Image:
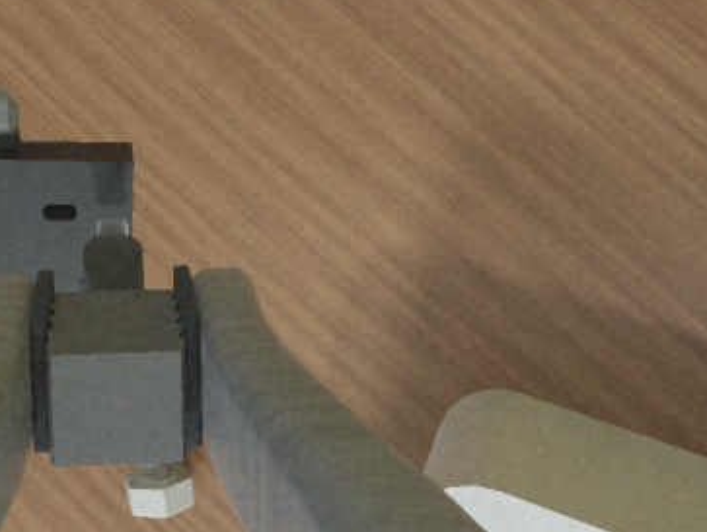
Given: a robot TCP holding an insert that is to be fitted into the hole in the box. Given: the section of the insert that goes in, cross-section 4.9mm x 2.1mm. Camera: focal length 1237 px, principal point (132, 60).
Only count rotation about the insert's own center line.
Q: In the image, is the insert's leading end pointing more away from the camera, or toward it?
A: away
